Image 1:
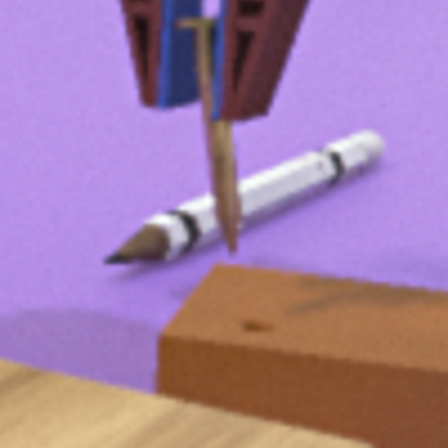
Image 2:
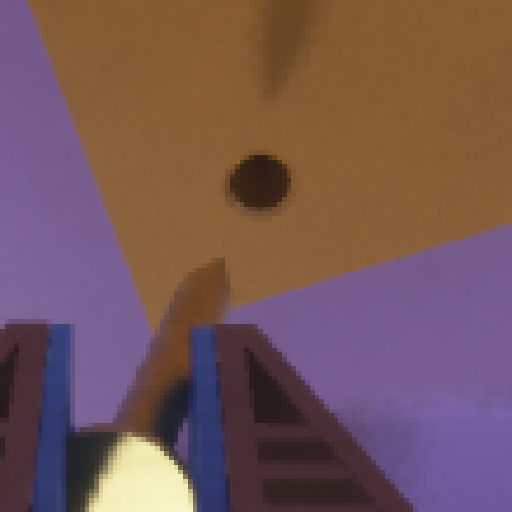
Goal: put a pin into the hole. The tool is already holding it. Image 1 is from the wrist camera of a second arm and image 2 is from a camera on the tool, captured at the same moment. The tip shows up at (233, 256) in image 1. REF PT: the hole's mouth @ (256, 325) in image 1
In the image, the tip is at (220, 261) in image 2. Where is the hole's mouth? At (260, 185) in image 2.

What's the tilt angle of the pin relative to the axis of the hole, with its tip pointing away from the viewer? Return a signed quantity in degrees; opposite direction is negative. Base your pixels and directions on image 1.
-6.1
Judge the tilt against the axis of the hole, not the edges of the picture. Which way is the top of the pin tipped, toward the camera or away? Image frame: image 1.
away
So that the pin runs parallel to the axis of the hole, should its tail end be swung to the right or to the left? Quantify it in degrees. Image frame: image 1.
11.0 deg right
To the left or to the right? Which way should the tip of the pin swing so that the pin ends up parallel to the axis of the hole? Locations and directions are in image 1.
left
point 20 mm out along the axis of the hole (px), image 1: (267, 183)
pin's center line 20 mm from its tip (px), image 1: (215, 110)
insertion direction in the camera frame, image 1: [-0.05, 0.97, 0.23]
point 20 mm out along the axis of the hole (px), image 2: (279, 300)
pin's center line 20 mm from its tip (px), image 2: (162, 393)
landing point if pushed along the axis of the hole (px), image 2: (215, 209)
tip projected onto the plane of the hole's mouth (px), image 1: (227, 323)
